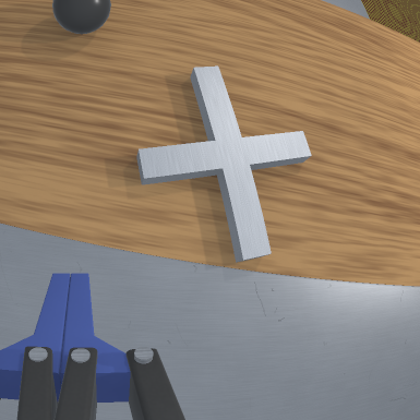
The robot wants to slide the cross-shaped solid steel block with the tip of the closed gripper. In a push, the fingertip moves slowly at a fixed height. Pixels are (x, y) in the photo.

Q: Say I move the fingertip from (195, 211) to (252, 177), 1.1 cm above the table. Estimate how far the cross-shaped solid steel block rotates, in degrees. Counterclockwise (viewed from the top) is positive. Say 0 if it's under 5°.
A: 20
